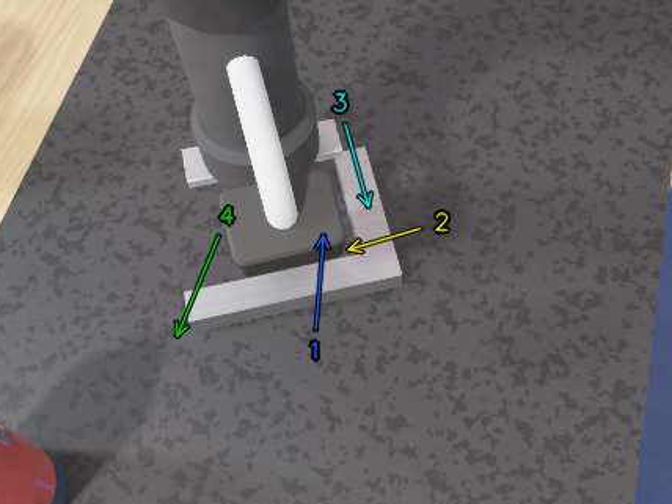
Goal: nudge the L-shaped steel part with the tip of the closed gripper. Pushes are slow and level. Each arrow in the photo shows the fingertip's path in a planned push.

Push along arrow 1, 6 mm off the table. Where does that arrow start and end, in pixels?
From [315, 329] to [323, 235]

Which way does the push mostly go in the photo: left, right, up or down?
up

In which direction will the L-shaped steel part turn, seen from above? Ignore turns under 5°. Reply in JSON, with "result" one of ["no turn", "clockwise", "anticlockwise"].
{"result": "no turn"}
